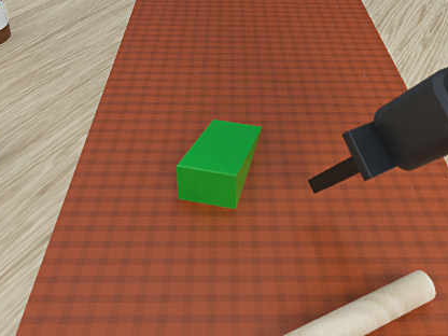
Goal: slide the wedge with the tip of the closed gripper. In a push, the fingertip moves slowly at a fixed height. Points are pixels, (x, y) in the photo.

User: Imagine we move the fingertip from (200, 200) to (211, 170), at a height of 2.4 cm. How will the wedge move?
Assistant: It slides along with almost no turn.
